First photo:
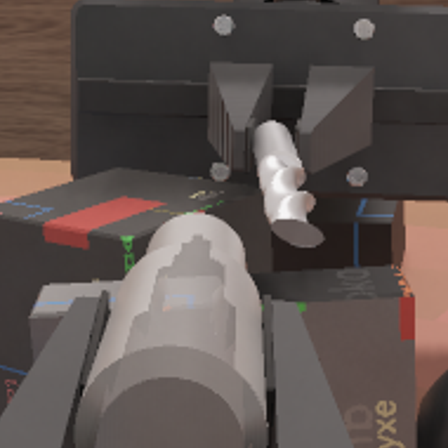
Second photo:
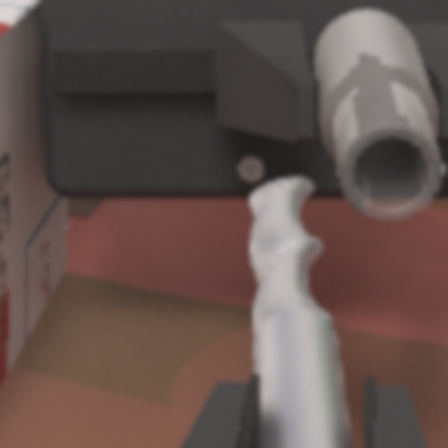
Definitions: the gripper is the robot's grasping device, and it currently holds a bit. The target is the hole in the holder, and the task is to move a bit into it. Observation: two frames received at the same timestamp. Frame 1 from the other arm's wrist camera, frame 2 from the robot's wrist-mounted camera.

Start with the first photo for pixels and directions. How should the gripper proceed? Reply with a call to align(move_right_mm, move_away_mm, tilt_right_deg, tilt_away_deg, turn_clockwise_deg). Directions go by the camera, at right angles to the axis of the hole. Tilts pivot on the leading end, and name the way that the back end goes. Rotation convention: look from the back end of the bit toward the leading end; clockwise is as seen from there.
align(-12.0, 0.7, 1, 0, 0)
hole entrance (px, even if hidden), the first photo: (195, 260)
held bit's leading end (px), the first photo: (297, 232)
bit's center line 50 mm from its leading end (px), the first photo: (276, 157)
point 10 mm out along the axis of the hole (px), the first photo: (199, 238)
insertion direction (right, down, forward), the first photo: [-0.01, 0.25, -0.97]
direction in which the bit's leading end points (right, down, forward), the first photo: [0.02, 0.25, -0.97]
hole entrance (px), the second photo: (391, 174)
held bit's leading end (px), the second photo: (281, 193)
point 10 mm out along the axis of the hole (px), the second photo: (398, 205)
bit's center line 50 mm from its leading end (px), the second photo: (302, 420)
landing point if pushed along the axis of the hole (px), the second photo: (281, 163)
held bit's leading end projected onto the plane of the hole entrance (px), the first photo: (301, 253)
